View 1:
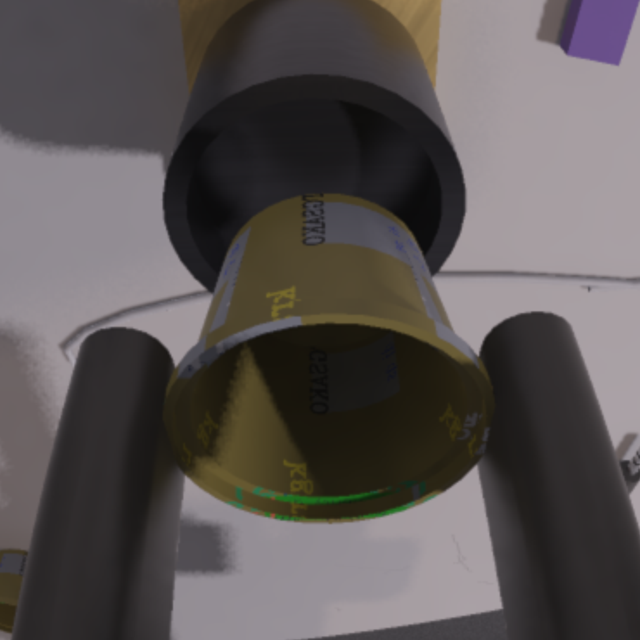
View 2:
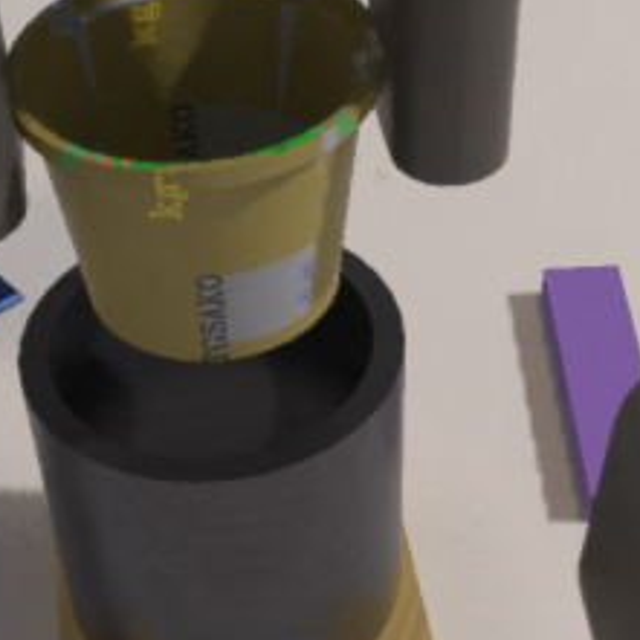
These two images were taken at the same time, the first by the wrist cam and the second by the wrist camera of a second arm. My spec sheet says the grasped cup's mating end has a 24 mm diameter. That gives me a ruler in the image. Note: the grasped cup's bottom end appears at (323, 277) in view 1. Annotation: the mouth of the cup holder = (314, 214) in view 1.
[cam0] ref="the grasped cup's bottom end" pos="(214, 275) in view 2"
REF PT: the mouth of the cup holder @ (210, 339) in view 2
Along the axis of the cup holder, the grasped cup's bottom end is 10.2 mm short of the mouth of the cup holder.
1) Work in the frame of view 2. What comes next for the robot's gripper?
It's lined up and straight, so slide it straight in.
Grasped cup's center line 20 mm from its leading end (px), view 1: (328, 404)
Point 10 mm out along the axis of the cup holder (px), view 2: (202, 263)
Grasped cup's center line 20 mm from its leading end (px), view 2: (196, 98)
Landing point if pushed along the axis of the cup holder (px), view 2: (221, 352)
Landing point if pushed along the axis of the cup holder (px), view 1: (322, 227)

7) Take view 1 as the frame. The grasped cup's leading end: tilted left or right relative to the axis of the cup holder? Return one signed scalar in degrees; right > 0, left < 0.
0
